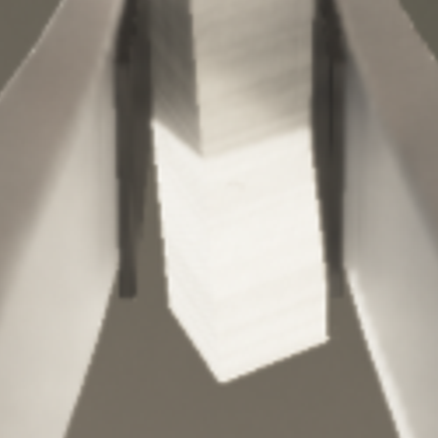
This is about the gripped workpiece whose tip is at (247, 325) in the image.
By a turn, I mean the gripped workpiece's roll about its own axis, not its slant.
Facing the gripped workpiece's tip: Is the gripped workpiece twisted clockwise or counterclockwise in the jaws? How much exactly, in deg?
clockwise, 25.8°
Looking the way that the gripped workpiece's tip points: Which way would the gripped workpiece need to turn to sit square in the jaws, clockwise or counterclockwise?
clockwise
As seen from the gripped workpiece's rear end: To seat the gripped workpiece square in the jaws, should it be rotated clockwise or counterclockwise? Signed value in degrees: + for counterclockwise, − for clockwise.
-25.8
